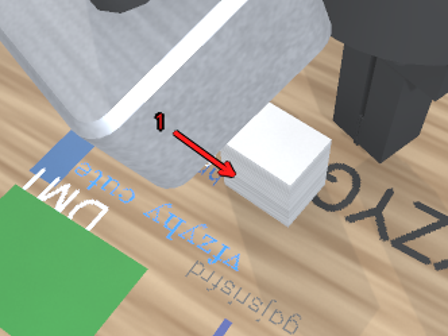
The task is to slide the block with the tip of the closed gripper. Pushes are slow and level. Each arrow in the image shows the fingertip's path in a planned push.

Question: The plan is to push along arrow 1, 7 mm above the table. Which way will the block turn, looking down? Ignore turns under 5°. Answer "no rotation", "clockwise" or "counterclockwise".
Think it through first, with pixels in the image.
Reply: The push goes from (175, 133) to (232, 174).
In the image, it goes mostly right.
The center of mass is at (274, 163). Projected to the push's height, it's at (274, 172).
The push's line passes below the center of mass.
Pushing right, below the center of mass, turns it counterclockwise.
Answer: counterclockwise
